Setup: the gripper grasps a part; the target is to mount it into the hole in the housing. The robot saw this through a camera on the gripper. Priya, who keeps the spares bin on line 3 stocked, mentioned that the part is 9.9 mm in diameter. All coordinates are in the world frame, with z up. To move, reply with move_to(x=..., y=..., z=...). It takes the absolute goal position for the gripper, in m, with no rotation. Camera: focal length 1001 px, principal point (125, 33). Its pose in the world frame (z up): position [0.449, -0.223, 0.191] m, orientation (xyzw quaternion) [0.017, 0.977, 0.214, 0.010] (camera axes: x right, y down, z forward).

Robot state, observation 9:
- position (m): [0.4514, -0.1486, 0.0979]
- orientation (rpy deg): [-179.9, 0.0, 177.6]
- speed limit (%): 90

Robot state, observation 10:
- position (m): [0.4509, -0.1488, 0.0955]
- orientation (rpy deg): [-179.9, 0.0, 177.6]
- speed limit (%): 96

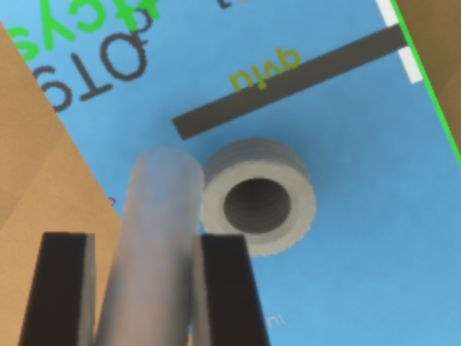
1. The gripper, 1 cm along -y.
move_to(x=0.4509, y=-0.1588, z=0.0955)

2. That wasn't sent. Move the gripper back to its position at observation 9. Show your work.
Now at [0.4509, -0.1488, 0.0955]
Move by [0.0005, 0.0002, 0.0024]
x: 0.4509 + 0.0005 = 0.4514
y: -0.1488 + 0.0002 = -0.1486
z: 0.0955 + 0.0024 = 0.0979
Answer: move_to(x=0.4514, y=-0.1486, z=0.0979)

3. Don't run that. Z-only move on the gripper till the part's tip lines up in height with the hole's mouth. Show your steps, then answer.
Now at [0.4509, -0.1488, 0.0955]
Move by [0.0000, 0.0000, -0.0096]
x: 0.4509 + 0.0000 = 0.4509
y: -0.1488 + 0.0000 = -0.1488
z: 0.0955 - 0.0096 = 0.0859
Answer: move_to(x=0.4509, y=-0.1488, z=0.0859)
